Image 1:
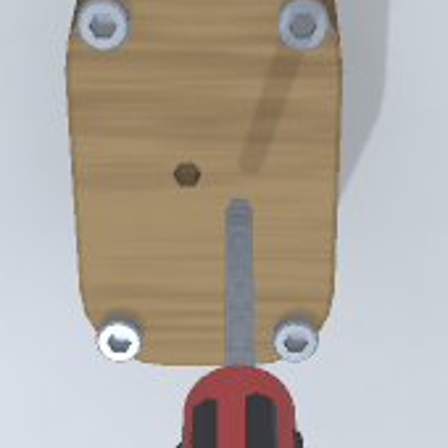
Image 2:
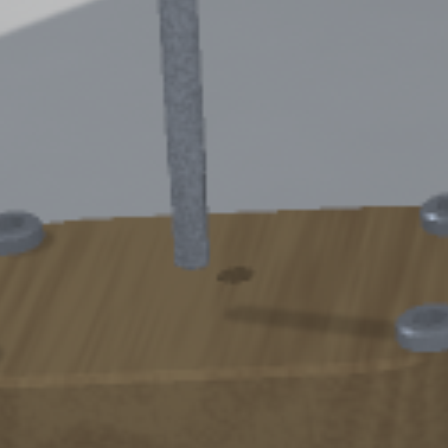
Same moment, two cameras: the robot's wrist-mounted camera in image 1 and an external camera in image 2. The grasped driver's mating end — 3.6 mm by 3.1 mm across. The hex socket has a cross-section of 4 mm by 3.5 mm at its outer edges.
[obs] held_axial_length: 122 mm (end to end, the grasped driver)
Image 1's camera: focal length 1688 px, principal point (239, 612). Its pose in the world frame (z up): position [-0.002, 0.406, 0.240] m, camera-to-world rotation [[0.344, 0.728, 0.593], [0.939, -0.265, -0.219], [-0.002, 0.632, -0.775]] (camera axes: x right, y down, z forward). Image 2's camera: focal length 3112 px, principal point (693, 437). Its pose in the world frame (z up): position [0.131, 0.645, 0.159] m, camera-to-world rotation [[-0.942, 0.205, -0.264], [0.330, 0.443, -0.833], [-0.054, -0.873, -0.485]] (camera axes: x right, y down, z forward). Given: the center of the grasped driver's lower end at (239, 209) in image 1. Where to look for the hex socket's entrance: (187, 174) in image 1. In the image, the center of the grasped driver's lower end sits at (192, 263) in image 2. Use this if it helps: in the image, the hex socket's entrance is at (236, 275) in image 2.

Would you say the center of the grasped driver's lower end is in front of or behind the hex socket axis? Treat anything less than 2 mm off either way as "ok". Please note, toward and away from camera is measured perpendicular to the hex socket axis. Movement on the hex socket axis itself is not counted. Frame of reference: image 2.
in front
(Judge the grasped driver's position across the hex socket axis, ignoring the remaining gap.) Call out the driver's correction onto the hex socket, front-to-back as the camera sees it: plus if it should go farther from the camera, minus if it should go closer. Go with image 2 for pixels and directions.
+6.4 mm
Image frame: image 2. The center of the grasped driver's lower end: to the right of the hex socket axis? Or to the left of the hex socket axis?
left
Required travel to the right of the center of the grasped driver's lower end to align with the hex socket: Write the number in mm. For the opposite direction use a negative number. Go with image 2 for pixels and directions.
4.1
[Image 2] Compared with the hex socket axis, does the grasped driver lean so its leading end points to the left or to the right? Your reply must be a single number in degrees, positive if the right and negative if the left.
-4.6
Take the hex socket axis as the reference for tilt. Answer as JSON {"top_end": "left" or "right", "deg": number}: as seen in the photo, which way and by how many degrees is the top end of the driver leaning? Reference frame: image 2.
{"top_end": "right", "deg": 4.6}
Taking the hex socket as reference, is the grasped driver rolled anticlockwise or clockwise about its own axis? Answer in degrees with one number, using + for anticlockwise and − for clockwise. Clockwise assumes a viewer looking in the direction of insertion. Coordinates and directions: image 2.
0.0
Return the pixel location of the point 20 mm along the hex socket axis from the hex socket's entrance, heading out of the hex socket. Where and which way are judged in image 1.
(183, 243)
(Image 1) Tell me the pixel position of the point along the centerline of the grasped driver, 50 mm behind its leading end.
(239, 378)
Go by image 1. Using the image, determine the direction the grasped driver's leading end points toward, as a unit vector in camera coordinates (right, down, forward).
[0.00, -0.57, 0.82]
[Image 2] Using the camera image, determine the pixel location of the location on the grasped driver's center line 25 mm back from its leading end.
(179, 21)
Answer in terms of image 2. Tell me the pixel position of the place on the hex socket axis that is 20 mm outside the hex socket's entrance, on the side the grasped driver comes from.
(210, 88)
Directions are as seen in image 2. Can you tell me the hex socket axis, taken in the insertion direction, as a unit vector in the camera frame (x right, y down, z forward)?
[0.05, 0.87, 0.49]
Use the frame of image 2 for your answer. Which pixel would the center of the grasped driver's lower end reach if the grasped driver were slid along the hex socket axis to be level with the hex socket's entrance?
(199, 308)
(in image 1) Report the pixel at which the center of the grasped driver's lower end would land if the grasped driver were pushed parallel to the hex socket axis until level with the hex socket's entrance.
(239, 193)
